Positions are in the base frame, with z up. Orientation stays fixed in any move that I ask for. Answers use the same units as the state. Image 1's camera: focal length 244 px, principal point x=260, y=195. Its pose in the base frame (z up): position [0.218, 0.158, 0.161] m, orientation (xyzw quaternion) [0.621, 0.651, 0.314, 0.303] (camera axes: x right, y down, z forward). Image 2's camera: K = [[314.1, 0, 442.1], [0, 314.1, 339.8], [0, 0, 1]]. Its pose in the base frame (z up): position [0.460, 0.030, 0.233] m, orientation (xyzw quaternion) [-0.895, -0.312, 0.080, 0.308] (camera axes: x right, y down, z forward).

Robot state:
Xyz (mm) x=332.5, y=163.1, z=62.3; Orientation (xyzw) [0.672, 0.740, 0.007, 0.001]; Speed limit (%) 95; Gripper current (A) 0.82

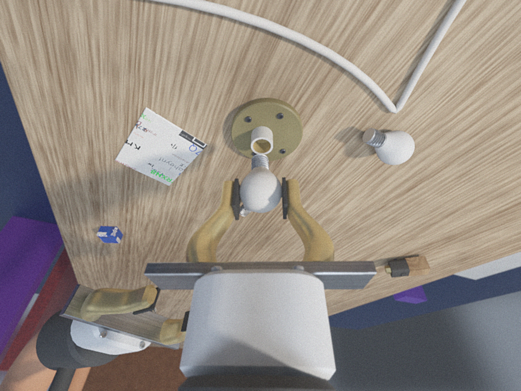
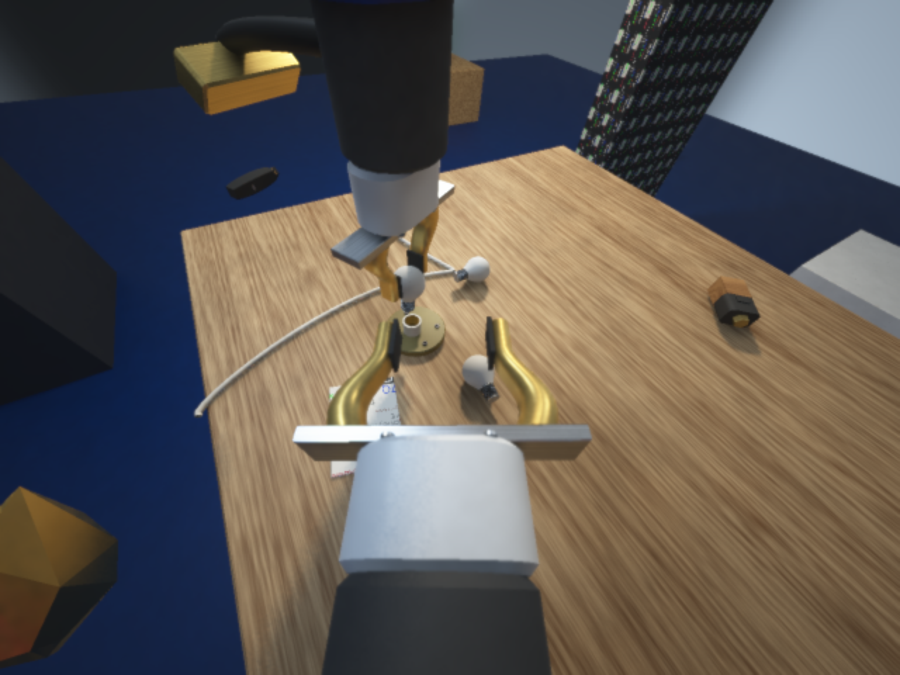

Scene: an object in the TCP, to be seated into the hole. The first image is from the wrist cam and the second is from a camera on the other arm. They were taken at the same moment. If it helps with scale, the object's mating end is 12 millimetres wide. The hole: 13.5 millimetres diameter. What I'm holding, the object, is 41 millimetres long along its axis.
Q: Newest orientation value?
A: [0.672, 0.740, 0.007, 0.001]
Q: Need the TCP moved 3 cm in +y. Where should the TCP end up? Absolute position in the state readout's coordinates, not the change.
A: x=332.5, y=193.1, z=62.3
